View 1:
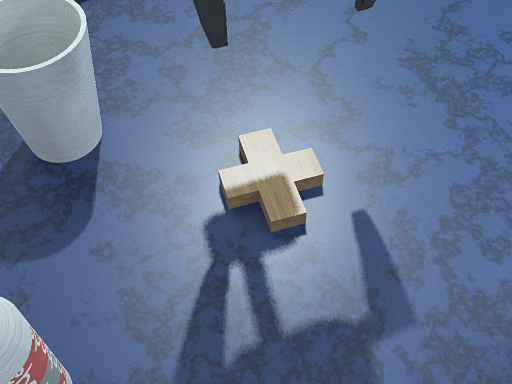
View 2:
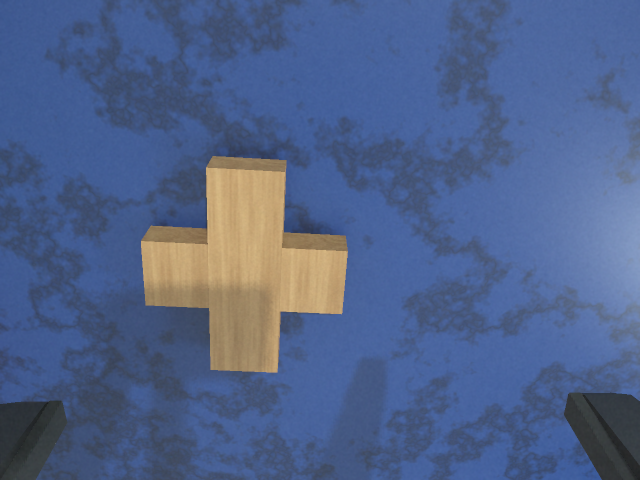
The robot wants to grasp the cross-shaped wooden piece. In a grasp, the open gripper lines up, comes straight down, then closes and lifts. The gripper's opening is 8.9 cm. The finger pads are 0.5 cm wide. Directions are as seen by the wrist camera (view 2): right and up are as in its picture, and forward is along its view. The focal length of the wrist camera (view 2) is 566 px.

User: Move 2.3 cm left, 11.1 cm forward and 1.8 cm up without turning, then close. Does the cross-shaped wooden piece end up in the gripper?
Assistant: Yes.

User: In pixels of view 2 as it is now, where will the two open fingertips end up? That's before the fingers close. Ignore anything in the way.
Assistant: (138, 272) and (376, 268)

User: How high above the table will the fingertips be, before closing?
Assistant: 0.9 cm

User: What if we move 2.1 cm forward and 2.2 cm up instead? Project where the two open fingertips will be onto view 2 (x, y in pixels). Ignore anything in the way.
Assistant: (109, 277) and (523, 271)

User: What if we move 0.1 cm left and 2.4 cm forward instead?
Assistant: (109, 377) and (513, 371)

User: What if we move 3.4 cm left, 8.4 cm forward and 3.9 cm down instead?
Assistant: (78, 453) and (351, 449)

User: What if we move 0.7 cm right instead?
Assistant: (105, 410) and (603, 402)

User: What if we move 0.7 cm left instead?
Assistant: (27, 410) and (527, 402)

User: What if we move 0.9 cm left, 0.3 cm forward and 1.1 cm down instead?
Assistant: (26, 464) and (511, 456)
